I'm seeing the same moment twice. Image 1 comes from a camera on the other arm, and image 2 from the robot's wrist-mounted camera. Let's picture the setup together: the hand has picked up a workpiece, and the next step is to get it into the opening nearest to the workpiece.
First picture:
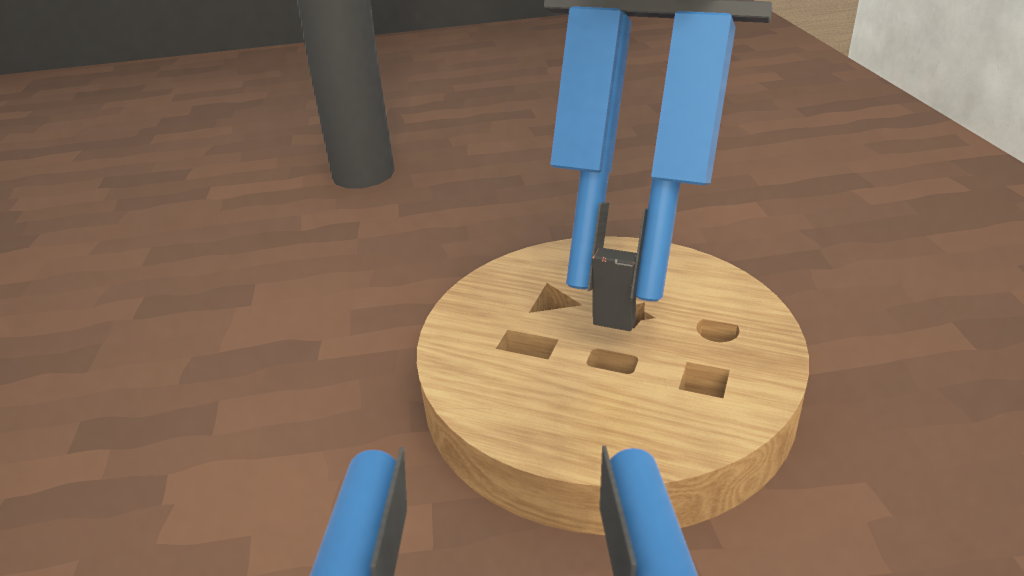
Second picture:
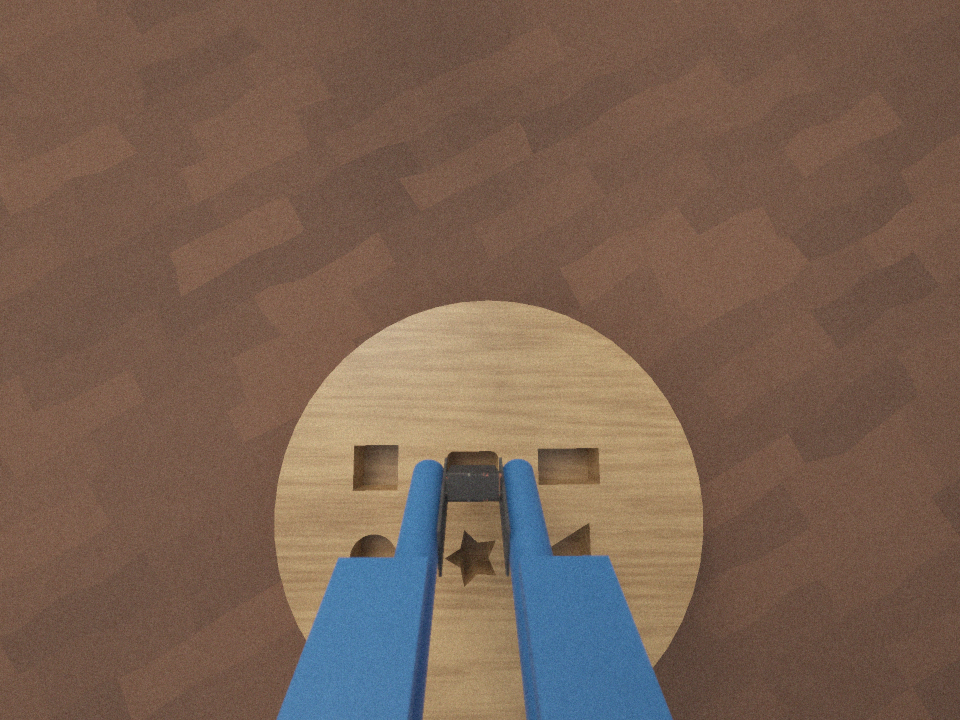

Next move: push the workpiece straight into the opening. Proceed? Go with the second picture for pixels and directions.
Yes. It's lined up and straight, so guide it straight in.
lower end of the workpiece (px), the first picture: (614, 323)
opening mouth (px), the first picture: (612, 361)
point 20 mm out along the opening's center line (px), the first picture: (612, 326)
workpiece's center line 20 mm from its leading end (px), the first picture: (614, 286)
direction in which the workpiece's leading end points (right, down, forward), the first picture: [0.07, 0.82, 0.57]
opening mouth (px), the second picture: (472, 467)
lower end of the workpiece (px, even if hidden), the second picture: (472, 476)
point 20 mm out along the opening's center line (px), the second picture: (472, 471)
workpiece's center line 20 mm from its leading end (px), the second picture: (473, 481)
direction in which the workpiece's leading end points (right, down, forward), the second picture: [-0.02, 0.15, 0.99]
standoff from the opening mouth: 20.4 mm
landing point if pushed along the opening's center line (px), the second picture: (472, 471)
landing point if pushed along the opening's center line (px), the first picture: (613, 358)
